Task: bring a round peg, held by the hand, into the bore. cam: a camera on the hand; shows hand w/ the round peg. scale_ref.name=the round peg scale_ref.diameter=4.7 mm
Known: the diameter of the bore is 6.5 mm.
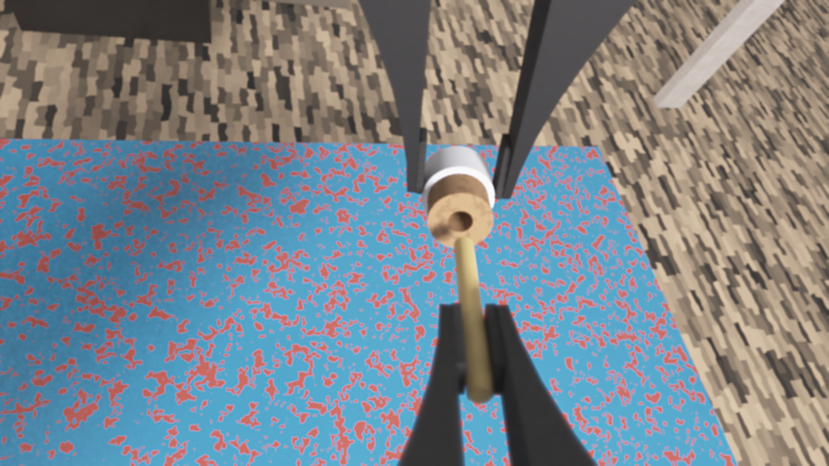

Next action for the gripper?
It's lined up and straight, so push it straight in.

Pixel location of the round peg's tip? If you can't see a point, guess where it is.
(463, 243)

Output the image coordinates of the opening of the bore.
(460, 221)

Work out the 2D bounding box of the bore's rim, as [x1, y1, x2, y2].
[447, 210, 473, 232]

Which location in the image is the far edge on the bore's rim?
(461, 232)

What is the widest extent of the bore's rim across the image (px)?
26 px

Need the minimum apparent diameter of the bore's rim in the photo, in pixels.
21 px

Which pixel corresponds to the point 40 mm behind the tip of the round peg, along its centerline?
(478, 376)

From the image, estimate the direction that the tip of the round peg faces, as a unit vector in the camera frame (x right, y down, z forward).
[0.01, -0.57, 0.82]

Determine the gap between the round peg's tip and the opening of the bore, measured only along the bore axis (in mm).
9.7 mm

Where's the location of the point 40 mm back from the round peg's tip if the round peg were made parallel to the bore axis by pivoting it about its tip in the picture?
(478, 376)

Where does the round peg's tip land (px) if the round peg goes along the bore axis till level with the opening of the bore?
(460, 221)
